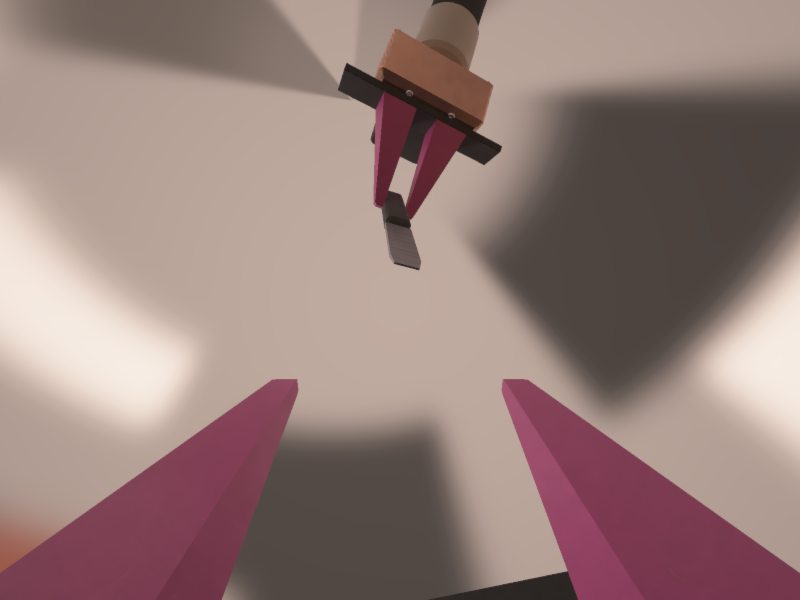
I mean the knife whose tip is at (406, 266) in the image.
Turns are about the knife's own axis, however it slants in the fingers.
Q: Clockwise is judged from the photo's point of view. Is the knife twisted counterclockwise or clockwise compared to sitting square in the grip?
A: counterclockwise

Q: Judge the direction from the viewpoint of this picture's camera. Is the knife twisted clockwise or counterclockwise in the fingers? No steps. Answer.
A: counterclockwise

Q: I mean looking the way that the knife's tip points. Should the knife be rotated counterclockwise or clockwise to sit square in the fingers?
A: counterclockwise
